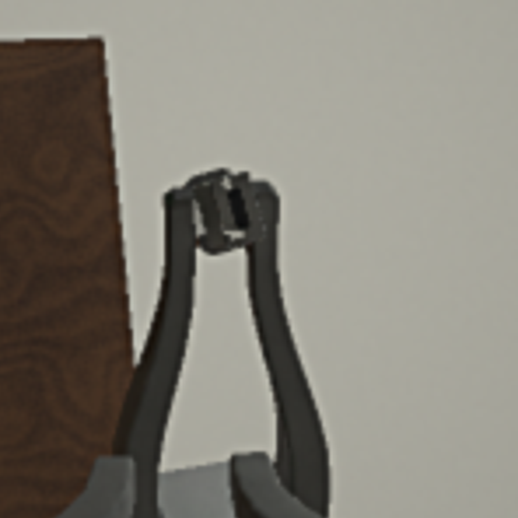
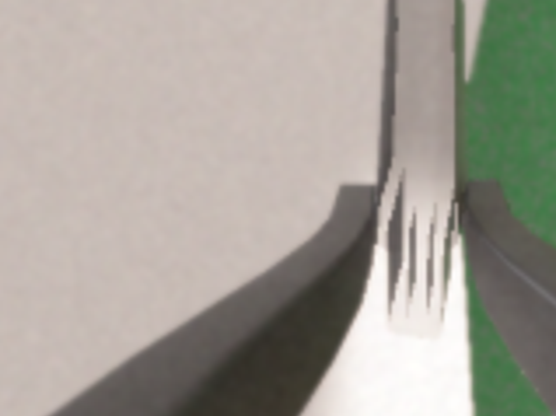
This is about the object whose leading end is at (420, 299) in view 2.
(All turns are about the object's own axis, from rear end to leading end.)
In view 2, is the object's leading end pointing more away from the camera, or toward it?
Away
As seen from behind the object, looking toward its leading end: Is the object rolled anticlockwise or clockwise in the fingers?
Clockwise
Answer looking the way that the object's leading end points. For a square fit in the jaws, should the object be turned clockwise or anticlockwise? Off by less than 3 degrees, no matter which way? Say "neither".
Anticlockwise
